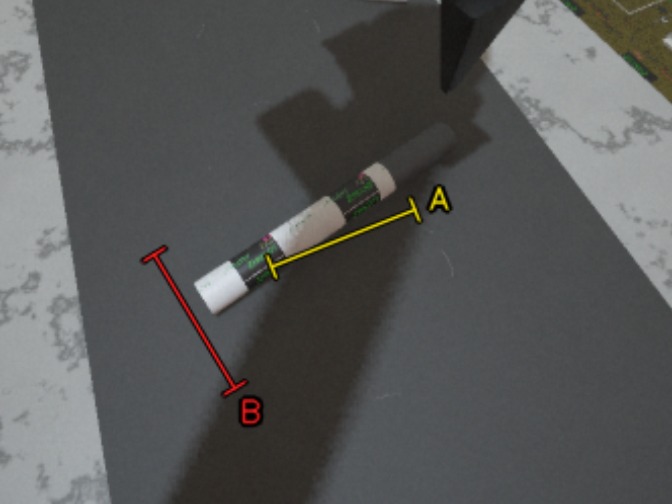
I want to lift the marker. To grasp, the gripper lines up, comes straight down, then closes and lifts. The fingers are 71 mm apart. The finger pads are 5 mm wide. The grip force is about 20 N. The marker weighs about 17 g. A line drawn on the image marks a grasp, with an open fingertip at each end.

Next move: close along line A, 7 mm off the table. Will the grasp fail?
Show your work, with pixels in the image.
Open fingertips: [271, 266] and [414, 209]
Way in: a finger hits the marker at [263, 258].
Answer: Yes
